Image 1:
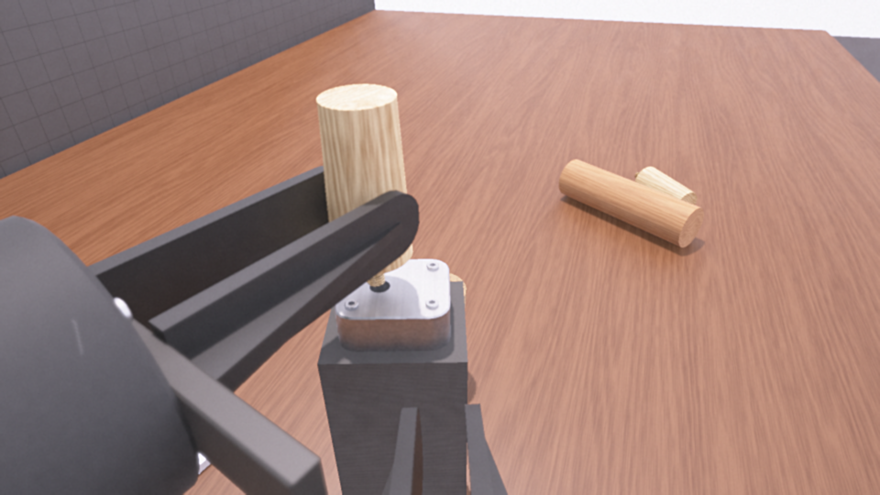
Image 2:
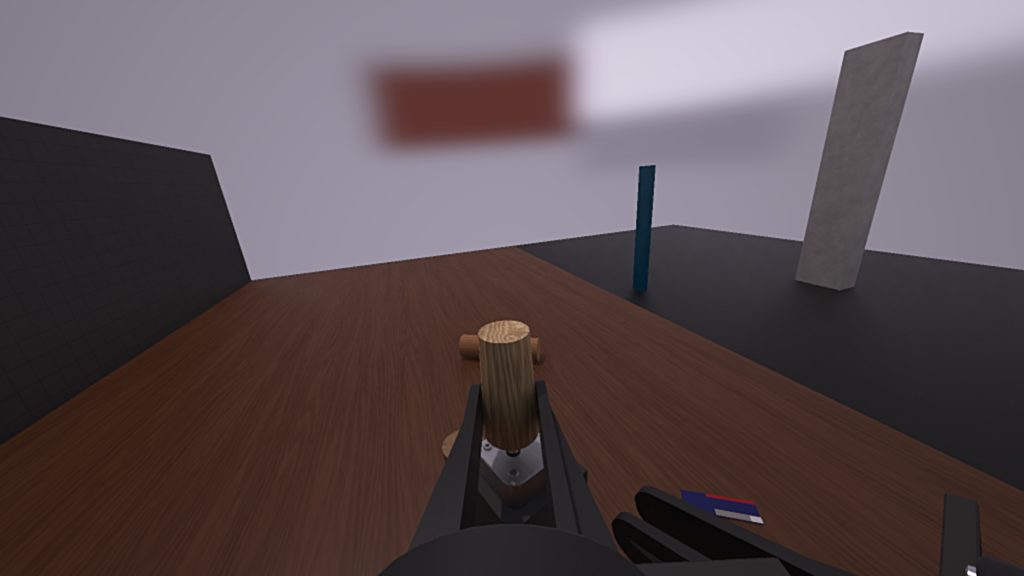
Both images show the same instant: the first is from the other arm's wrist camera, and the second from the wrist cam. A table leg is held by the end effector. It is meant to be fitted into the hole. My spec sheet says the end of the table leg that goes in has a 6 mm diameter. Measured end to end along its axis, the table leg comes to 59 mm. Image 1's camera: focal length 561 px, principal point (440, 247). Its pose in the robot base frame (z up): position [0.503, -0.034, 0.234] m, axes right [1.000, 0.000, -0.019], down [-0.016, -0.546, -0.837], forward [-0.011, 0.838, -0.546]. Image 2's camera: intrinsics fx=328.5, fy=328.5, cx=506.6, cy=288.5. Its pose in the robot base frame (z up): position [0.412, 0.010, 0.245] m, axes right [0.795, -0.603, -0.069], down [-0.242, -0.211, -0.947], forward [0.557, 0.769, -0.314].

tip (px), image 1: (375, 281)
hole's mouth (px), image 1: (379, 286)
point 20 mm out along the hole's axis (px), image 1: (374, 233)
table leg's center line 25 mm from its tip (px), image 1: (368, 212)
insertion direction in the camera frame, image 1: [0.02, 0.84, 0.55]
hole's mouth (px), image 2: (513, 451)
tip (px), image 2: (513, 448)
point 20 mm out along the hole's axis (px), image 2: (510, 415)
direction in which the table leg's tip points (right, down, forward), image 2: [0.07, 0.95, 0.31]
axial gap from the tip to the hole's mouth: 3.2 mm
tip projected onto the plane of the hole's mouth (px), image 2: (513, 454)
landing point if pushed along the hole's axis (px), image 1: (376, 289)

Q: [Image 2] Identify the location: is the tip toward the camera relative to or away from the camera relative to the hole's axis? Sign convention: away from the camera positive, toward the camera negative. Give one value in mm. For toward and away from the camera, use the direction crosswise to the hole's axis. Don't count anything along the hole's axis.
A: -1.7

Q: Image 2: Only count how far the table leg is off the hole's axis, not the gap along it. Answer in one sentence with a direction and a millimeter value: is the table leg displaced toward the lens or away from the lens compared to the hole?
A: It is displaced 1.7 mm toward the lens.
